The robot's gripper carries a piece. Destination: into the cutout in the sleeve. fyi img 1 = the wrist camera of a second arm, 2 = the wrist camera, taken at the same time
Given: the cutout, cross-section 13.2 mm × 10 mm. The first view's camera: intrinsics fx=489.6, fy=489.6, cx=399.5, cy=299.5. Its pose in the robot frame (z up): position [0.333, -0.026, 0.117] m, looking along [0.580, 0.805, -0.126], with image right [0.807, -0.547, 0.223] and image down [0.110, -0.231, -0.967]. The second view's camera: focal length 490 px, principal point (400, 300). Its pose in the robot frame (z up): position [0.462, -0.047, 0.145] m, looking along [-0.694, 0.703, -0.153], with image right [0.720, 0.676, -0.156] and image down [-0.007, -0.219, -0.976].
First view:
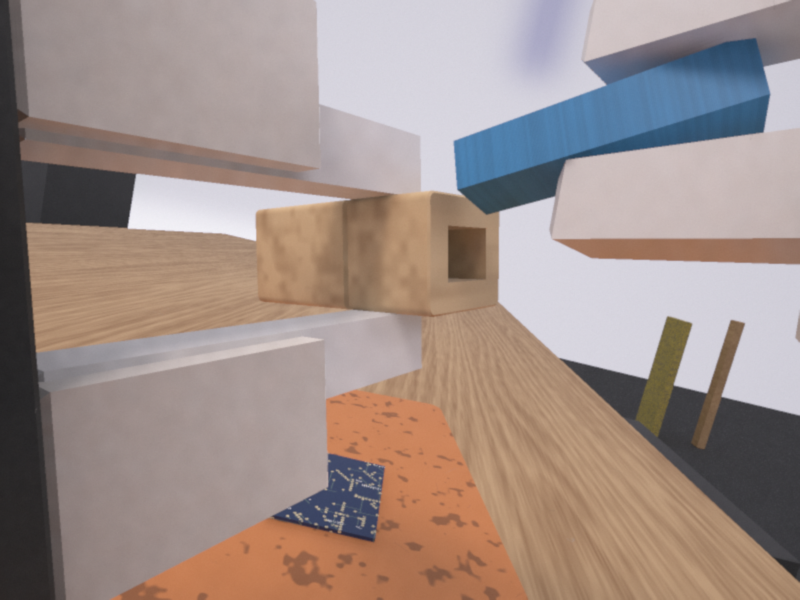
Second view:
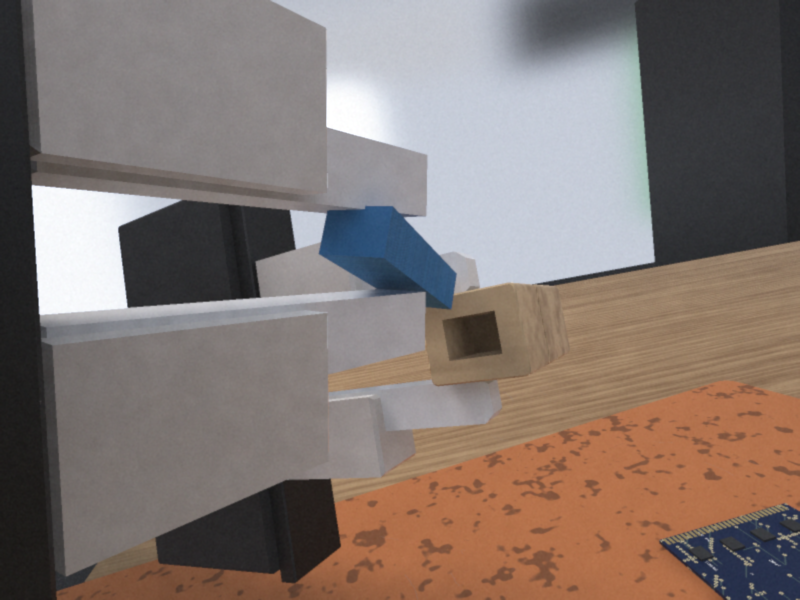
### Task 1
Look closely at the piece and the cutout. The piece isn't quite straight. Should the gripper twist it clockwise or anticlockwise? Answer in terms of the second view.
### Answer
anticlockwise
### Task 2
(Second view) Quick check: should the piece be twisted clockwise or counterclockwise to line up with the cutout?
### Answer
counterclockwise
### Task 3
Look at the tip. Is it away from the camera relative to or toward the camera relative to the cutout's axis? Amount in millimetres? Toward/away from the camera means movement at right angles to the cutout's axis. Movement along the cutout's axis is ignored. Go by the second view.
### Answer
Away, 7.6 mm
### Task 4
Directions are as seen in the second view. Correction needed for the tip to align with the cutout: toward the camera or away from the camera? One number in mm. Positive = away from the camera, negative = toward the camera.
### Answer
-7.6
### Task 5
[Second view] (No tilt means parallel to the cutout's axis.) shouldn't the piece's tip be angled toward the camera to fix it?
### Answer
yes
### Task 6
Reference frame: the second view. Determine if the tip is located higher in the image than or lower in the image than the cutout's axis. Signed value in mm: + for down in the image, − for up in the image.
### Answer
-11.7
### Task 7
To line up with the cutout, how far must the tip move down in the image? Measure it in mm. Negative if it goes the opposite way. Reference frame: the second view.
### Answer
11.7
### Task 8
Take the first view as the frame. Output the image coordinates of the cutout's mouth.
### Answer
(468, 254)
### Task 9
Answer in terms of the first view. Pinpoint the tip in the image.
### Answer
(470, 179)
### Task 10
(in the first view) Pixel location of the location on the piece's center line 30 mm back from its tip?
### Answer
(673, 116)
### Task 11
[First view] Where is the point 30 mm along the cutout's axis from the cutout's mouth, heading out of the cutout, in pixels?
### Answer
(644, 252)
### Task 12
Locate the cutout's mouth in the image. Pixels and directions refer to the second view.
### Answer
(471, 336)
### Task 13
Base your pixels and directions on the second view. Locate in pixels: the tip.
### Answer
(429, 289)
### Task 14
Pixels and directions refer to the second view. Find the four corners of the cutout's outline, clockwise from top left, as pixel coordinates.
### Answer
(442, 320), (494, 310), (502, 353), (449, 361)
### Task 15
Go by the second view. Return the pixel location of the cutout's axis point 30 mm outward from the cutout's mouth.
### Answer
(412, 348)
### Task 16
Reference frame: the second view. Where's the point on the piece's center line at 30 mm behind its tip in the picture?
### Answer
(378, 249)
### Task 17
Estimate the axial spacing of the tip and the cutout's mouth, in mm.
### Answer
4.4 mm
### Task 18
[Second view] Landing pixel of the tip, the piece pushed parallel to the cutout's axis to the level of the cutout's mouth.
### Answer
(437, 289)
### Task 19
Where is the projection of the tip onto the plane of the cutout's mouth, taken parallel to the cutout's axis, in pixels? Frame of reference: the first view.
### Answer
(448, 182)
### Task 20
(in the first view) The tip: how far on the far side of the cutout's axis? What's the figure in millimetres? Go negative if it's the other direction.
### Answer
-5.4
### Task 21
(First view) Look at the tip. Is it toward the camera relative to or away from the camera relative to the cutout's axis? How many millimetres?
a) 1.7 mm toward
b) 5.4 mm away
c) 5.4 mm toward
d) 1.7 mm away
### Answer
c
